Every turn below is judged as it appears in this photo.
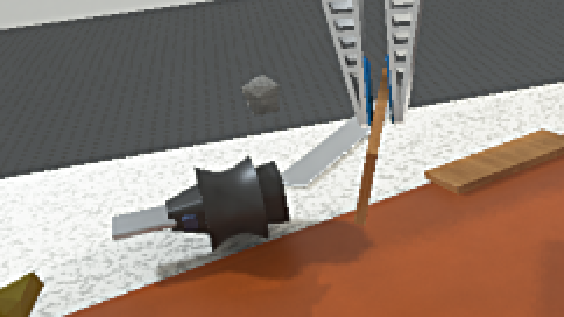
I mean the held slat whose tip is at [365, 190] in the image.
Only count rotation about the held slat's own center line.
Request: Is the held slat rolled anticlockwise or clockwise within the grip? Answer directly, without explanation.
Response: clockwise

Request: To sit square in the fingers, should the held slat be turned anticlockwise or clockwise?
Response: anticlockwise
